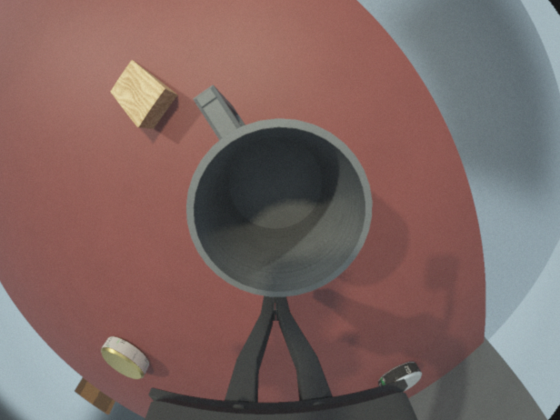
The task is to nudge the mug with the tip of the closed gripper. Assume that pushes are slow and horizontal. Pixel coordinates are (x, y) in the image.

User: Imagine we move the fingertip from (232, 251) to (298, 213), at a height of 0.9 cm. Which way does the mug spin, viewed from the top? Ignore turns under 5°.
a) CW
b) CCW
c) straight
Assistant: b
